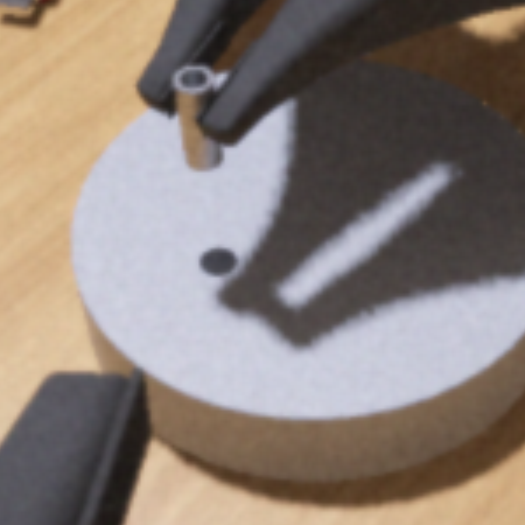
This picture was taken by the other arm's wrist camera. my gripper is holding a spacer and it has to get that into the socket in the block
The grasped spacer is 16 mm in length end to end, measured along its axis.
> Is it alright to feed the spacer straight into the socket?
Yes. It's lined up and straight, so push it straight in.
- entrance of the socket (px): (218, 261)
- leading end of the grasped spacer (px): (204, 157)
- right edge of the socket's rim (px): (237, 259)
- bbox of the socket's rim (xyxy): [198, 247, 237, 276]
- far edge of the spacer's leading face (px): (202, 144)
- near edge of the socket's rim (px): (220, 275)
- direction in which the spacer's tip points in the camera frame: [-0.05, 0.61, 0.79]
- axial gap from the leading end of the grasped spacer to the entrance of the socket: 24.0 mm
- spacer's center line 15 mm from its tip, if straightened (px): (194, 84)
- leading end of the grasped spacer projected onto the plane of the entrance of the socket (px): (218, 262)
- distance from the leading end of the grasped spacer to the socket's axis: 0.1 mm
